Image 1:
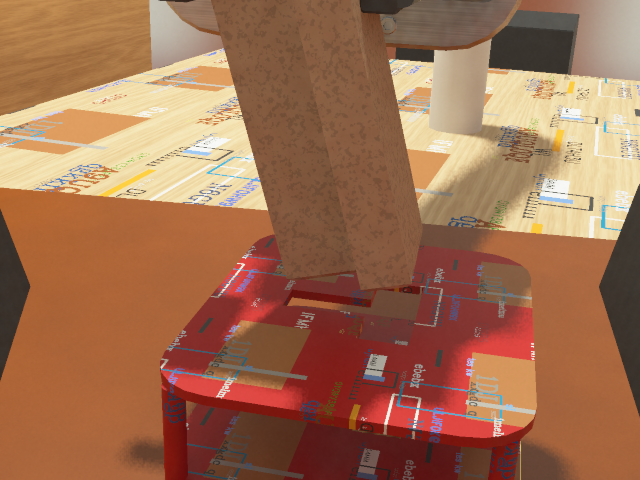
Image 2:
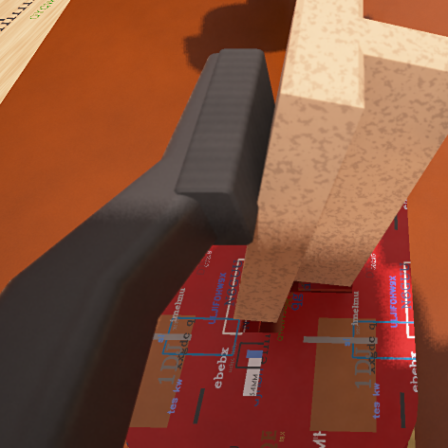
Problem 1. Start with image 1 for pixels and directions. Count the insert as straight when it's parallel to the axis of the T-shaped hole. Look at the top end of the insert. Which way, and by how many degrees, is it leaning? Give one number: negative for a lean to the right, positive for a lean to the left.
+15°
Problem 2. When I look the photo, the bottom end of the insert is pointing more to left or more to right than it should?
right
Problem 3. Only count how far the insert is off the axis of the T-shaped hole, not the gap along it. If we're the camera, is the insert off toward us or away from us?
away from us
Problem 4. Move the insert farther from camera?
No
